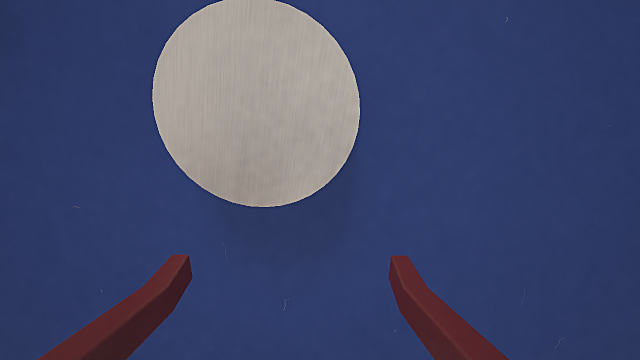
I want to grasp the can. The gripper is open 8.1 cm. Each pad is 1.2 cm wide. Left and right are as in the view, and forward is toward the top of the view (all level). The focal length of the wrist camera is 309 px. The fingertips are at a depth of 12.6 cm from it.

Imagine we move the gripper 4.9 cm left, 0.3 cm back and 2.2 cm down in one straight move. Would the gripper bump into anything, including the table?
No

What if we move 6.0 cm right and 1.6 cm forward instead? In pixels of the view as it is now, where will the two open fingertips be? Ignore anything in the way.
(338, 230) and (544, 232)

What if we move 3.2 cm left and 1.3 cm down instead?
(130, 250) and (312, 250)
